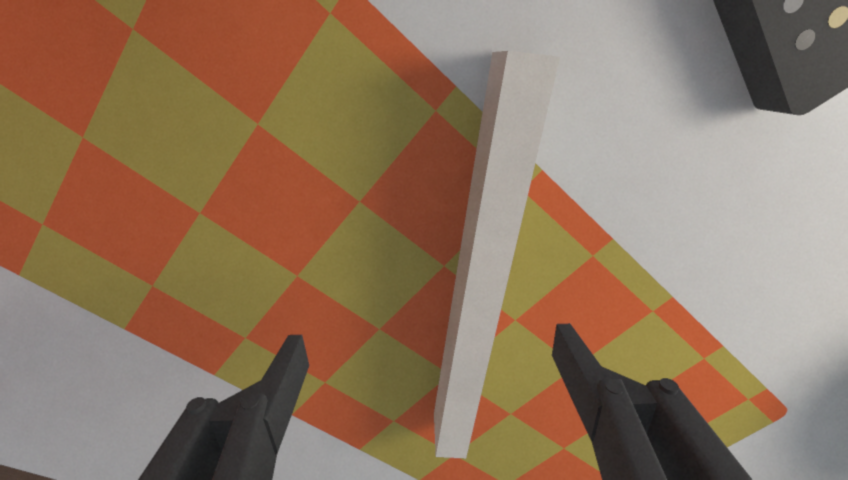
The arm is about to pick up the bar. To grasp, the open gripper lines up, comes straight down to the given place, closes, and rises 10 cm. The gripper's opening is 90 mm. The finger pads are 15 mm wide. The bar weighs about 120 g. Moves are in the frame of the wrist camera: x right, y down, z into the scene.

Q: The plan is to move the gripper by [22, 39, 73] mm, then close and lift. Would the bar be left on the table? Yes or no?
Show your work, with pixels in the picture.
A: Open fingertips: [386, 381] and [547, 375]
Their height above the table: 28 mm
Way in: clear.
The fingers overlap it by 3 mm from their tips.
They meet a corner or a slope.
That's too steep for friction to hold.
Answer: Yes

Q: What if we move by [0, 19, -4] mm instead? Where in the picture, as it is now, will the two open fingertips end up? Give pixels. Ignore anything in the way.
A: [302, 406] and [557, 396]

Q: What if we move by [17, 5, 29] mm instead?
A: [364, 341] and [567, 332]
